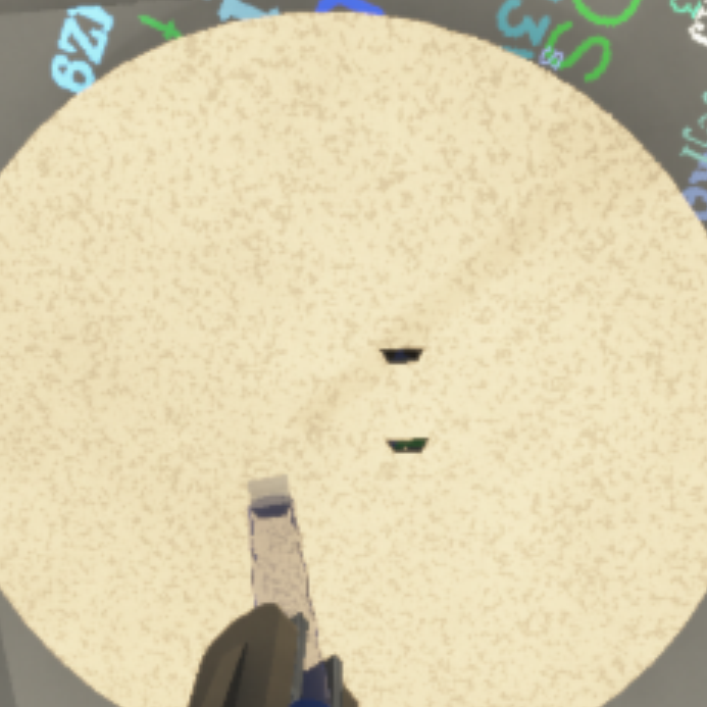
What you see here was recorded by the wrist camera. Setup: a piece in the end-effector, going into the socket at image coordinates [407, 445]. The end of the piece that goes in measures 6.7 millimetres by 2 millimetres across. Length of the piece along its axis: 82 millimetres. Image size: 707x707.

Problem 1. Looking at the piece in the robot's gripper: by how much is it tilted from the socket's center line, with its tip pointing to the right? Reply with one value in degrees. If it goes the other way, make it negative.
-9
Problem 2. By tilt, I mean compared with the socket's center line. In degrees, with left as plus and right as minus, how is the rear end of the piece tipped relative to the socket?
-9°
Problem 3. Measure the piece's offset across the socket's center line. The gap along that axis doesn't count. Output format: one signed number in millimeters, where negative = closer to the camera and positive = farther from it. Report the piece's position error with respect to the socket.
8.4
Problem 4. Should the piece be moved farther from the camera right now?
No
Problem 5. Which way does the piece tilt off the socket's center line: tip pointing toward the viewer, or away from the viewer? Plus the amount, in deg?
away, 10 degrees
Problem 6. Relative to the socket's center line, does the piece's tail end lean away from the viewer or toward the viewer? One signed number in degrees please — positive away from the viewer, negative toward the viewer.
-10
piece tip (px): [268, 482]
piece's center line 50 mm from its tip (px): [281, 595]
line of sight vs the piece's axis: 17 degrees
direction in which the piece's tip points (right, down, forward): [-0.08, -0.29, 0.95]
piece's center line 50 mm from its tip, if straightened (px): [203, 638]
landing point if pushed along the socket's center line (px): [280, 454]
